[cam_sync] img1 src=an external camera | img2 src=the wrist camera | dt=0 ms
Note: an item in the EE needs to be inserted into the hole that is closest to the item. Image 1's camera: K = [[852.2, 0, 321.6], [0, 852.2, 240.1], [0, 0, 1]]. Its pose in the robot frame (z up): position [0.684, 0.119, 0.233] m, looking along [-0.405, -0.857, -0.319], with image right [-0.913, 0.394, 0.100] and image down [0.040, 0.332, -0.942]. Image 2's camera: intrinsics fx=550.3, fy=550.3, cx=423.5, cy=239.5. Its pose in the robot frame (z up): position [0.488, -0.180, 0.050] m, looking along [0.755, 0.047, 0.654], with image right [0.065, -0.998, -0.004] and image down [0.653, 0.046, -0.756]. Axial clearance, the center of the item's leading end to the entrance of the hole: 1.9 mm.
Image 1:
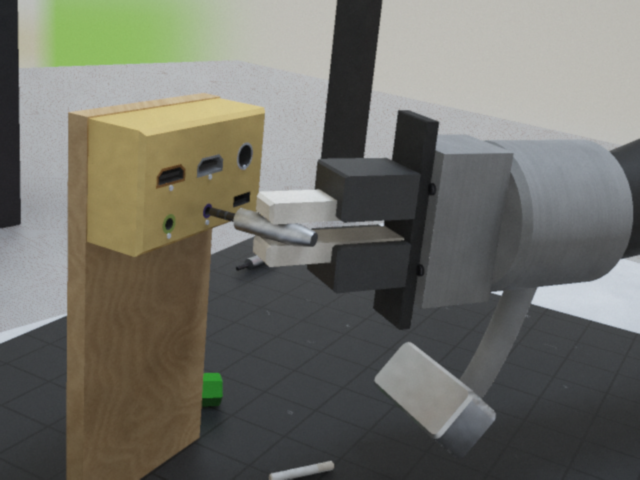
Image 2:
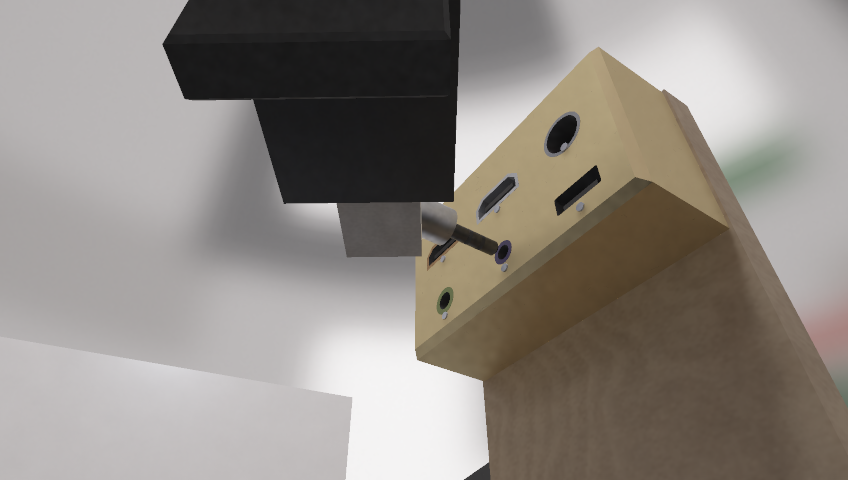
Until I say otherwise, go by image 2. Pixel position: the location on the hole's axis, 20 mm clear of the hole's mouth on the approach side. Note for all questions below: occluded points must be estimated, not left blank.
(432, 220)
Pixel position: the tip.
(494, 249)
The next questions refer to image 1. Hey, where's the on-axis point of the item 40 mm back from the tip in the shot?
(297, 235)
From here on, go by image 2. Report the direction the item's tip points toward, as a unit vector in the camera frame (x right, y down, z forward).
[0.84, 0.36, 0.41]
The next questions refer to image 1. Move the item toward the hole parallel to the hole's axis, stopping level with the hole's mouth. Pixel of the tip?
(206, 210)
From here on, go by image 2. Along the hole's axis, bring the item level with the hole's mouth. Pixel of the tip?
(501, 252)
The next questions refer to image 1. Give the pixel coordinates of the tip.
(210, 211)
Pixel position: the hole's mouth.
(207, 210)
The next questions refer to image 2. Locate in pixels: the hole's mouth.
(503, 252)
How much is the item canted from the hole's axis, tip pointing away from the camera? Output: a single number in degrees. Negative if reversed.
0
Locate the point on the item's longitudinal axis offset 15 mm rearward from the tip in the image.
(442, 225)
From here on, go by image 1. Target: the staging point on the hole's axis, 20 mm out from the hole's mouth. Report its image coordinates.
(249, 222)
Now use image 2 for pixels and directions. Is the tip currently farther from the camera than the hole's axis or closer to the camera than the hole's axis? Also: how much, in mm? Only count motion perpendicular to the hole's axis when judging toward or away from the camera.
Farther, 1 mm
